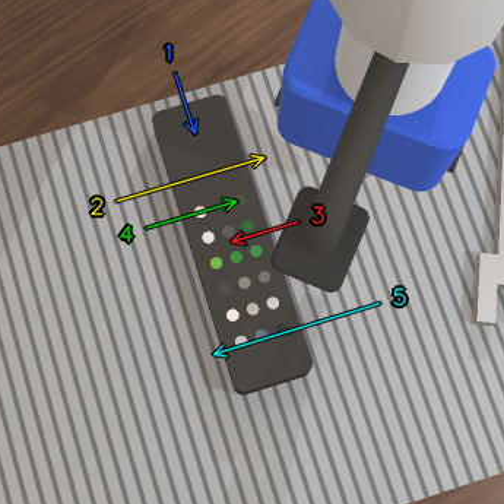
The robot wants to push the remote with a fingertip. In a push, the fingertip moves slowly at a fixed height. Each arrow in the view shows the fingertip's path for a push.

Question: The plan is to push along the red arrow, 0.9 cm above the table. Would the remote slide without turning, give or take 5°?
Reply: Yes.

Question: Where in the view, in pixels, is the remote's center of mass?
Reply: [230, 242]

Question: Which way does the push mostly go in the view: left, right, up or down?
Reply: left

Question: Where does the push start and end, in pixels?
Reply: From [298, 221] to [232, 241]
